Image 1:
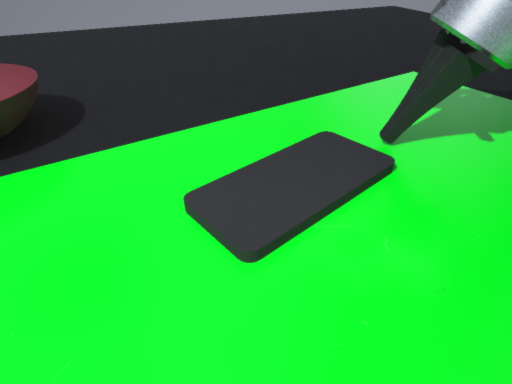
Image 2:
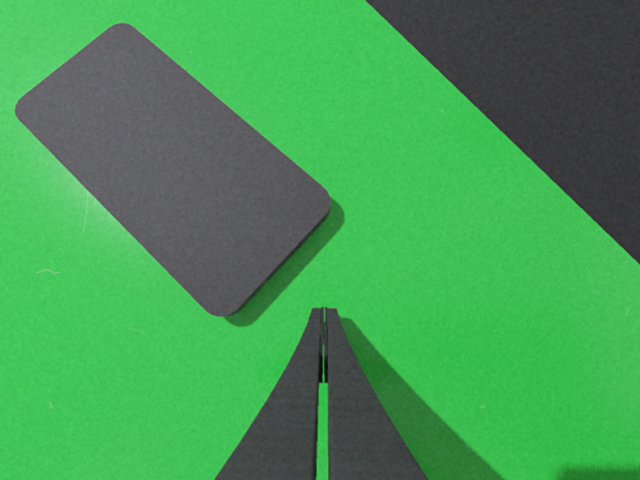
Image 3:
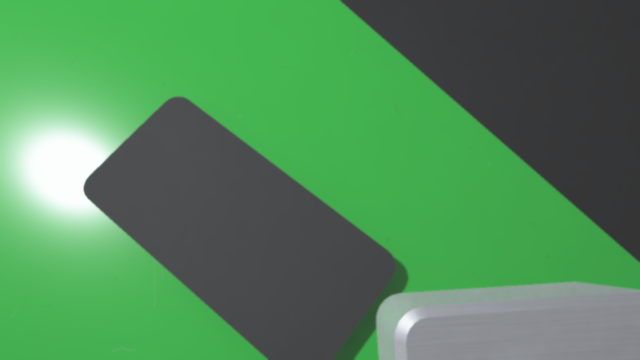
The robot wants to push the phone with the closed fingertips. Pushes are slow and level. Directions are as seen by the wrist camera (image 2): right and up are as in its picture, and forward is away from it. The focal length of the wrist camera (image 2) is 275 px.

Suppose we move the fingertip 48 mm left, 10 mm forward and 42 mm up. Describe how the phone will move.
It slides along with almost no turn.

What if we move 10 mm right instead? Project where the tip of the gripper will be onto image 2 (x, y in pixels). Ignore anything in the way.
(347, 318)
